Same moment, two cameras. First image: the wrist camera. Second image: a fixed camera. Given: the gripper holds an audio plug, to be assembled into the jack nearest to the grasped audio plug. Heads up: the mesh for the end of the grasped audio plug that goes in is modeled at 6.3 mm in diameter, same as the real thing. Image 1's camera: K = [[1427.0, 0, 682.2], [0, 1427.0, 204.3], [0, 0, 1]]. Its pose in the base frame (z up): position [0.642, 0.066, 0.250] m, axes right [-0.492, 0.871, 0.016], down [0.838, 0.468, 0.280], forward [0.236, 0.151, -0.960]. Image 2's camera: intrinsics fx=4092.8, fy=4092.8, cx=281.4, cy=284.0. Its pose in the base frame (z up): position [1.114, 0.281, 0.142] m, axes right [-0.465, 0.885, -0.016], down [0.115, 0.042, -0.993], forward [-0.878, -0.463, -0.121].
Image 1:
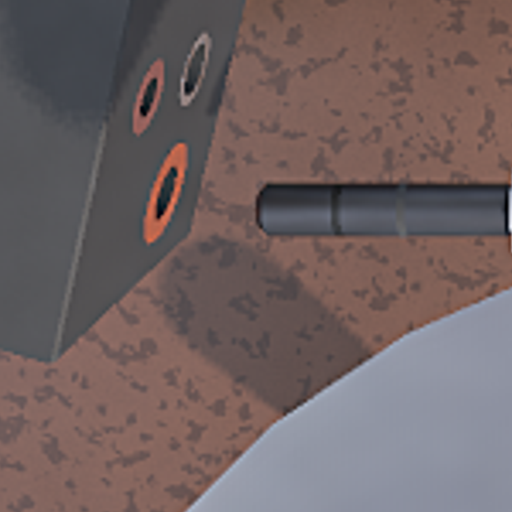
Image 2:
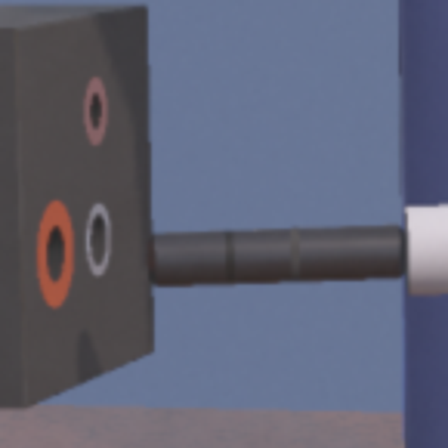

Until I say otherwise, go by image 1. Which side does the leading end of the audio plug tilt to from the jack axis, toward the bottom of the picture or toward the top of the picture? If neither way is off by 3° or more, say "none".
down

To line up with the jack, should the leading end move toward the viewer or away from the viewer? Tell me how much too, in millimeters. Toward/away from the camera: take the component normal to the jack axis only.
0 mm

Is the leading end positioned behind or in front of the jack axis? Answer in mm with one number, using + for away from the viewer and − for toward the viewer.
0

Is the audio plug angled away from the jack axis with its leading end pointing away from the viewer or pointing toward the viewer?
away

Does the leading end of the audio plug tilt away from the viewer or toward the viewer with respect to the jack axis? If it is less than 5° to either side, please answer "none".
away
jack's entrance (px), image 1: (165, 192)
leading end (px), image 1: (260, 209)
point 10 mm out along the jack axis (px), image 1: (250, 217)
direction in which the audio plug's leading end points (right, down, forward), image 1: [-1.00, 0.00, 0.00]
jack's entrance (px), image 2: (55, 254)
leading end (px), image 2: (147, 260)
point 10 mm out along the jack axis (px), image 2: (137, 255)
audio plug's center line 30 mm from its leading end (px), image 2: (407, 251)
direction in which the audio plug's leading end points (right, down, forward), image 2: [-1.00, 0.04, -0.03]
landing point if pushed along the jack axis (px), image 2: (58, 259)
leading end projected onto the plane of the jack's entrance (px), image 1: (169, 182)

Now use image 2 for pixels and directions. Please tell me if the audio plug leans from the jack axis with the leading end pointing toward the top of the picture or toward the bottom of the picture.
down

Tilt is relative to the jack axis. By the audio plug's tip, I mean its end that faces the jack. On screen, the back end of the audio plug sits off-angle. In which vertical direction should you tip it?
Down
